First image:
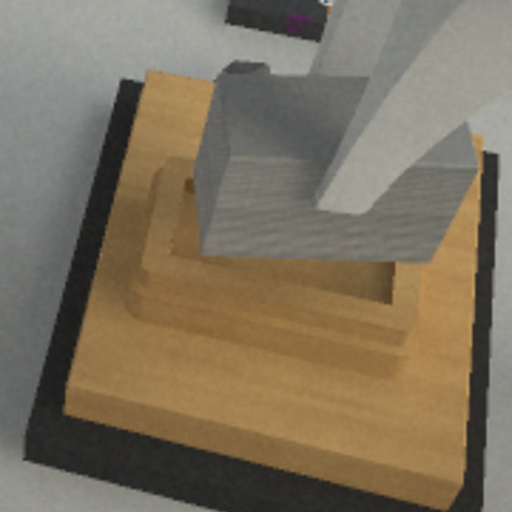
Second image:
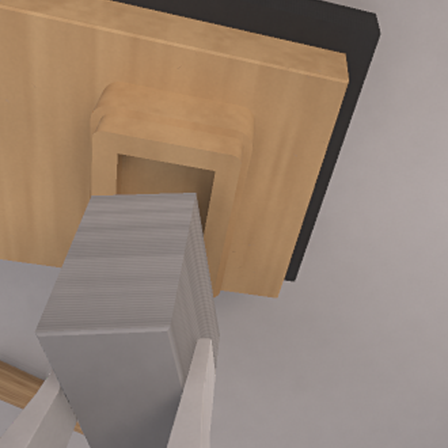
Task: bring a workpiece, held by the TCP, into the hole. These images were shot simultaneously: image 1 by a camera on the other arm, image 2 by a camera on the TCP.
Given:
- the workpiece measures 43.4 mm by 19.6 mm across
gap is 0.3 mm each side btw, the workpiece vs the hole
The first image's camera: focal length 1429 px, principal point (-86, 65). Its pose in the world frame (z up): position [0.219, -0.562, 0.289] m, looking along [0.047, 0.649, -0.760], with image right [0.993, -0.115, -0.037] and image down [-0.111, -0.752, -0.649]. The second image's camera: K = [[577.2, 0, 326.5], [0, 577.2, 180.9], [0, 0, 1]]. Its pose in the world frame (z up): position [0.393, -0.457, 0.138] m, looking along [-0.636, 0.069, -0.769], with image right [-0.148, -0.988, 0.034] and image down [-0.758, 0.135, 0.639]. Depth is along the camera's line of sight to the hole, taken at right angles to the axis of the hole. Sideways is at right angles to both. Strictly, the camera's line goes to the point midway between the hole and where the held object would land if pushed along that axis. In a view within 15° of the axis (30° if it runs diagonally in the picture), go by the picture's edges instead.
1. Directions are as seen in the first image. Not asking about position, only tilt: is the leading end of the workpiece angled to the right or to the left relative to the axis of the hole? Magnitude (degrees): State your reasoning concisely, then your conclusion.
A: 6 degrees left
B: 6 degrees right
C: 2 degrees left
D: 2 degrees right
Leading end at (308, 217)
30 mm back along its center line: (342, 126)
If it were straight, that would be at (336, 122)
The difference has a component of 6.6 px to the right
At about 5.82 px/mm, that's 6.6 / 5.82 = 1.1 mm
Its tail end leans asin(1.1 / 30) = 2° that way, so its leading end points to the left
=> C
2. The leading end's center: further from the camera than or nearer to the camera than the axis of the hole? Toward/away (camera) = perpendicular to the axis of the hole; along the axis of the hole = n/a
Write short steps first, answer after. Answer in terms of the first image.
The first image: leading end at (308, 217), hole at (285, 238)
The second image: leading end at (163, 271), hole at (159, 234)
Let g be the gap along the axis, d the offset away from the first image's camera, and s the offset to the right in the first image
s ≈ 3.1 mm
In the first image it looks 5.2 mm out along the axis: 0.58 g + 0.82 d - 0.01 s = 5.2
In the second image it looks 7.3 mm out along the axis: 0.73 g - 0.69 s = 7.3
Solving: g = 12.9 mm, d = -2.8 mm
=> nearer
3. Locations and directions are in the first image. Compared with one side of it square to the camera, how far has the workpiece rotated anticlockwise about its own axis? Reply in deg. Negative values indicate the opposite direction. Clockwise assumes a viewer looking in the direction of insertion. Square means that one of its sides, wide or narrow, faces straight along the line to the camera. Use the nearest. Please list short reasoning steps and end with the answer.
Across its leading end, its midline runs from (198, 214) to (417, 221)
Square to the camera, that would run from (204, 178) to (416, 258)
So it's rolled about 24° anticlockwise
=> 24
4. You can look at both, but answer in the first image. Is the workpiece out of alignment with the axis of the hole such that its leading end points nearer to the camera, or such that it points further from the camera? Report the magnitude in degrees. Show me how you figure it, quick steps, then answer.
If it were straight, the workpiece would be seen about 36° from end-on
It's seen about 36° from end-on
Its tail end leans 36 - 36 = 0°
=> 0 degrees
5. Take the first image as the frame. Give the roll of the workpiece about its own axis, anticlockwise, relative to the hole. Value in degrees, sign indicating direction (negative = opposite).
14
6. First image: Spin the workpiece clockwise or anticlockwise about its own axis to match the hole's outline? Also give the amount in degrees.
14 degrees clockwise
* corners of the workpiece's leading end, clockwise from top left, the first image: (195, 175), (409, 181), (426, 262), (203, 255)
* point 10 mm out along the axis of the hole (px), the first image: (293, 210)
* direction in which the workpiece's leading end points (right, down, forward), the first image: [0.01, 0.63, 0.78]
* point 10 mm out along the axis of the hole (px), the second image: (150, 267)
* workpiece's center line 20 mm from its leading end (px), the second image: (145, 350)
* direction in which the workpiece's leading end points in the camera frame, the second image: [-0.06, -0.61, 0.79]
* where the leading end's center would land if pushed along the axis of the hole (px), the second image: (173, 228)
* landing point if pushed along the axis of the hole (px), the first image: (296, 254)
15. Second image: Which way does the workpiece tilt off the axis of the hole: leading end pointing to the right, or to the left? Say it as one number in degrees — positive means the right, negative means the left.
-1
